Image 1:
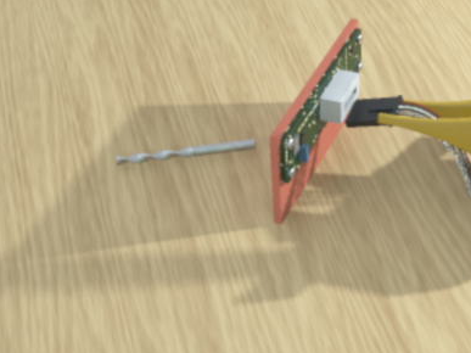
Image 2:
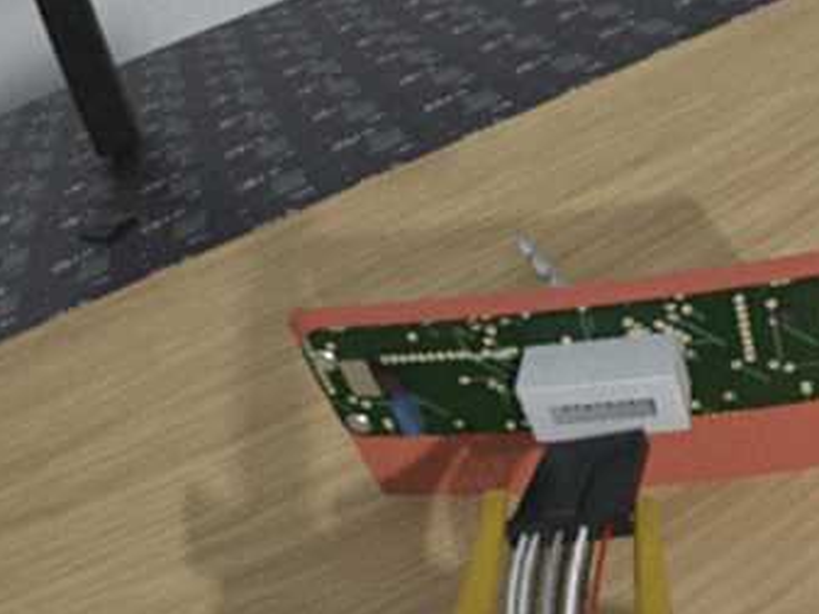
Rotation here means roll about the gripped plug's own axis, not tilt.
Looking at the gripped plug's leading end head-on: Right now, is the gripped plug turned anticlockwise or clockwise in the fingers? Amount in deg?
clockwise, 19°

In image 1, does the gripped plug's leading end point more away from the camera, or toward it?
away
